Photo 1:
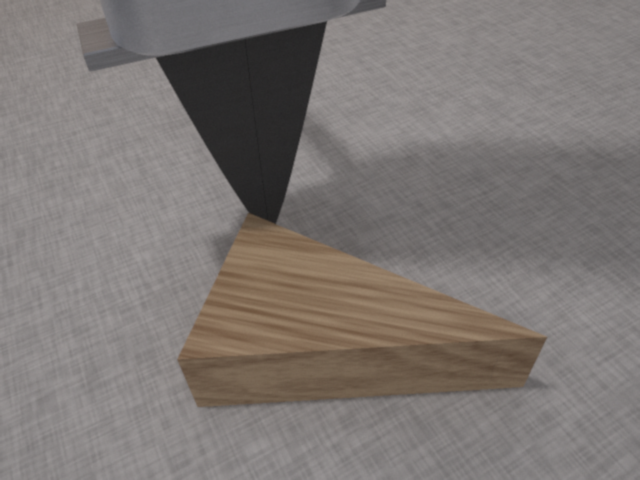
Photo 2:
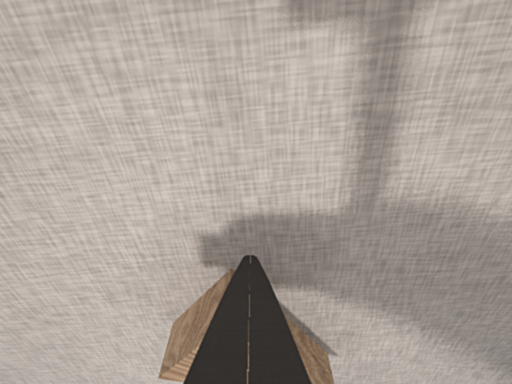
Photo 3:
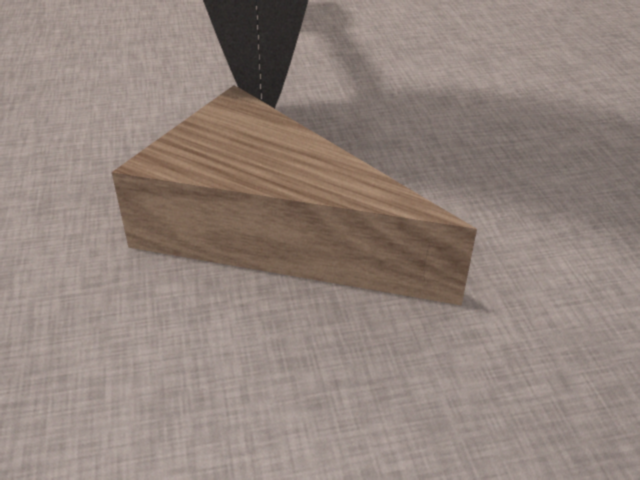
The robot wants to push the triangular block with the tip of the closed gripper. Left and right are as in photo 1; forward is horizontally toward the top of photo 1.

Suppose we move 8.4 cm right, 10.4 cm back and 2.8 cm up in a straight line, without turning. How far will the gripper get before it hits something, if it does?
About 2.5 cm
